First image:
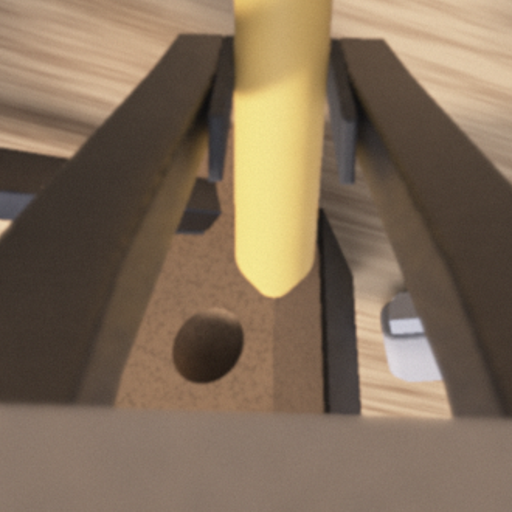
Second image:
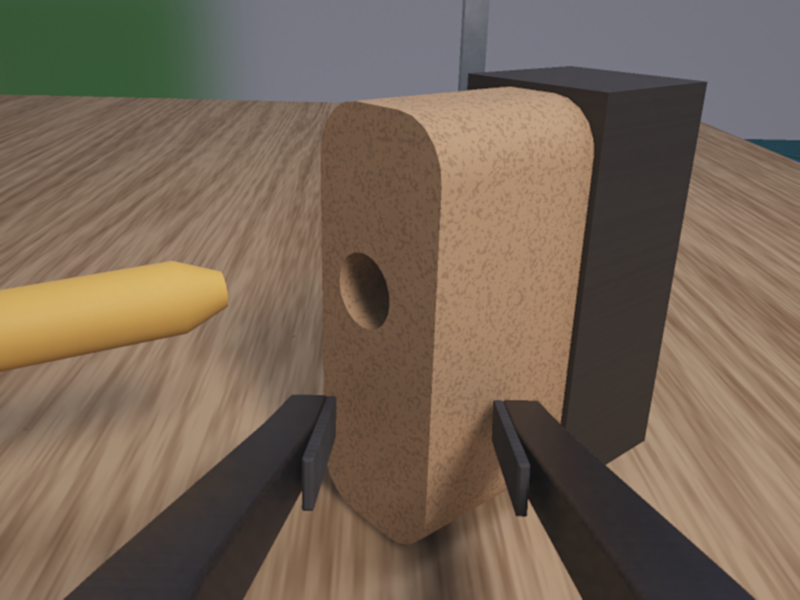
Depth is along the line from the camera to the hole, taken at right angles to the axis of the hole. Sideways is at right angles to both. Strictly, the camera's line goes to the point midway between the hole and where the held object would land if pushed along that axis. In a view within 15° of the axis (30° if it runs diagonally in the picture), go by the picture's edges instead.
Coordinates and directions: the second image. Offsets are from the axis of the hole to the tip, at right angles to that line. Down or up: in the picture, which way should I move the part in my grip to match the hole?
down

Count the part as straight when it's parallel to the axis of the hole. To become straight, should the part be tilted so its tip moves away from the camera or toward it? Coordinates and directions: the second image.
It should be tilted so its tip moves away from the camera.

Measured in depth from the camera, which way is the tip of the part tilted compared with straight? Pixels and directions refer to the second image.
Toward the camera

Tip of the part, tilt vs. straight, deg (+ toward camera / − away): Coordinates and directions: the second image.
17°

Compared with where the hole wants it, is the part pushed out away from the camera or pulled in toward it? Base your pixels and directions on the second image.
Pushed out

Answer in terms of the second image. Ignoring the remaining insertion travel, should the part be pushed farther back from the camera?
No.

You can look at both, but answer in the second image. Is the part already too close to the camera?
No

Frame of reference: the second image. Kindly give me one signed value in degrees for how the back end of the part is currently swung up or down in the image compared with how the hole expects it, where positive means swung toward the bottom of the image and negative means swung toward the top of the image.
-4°
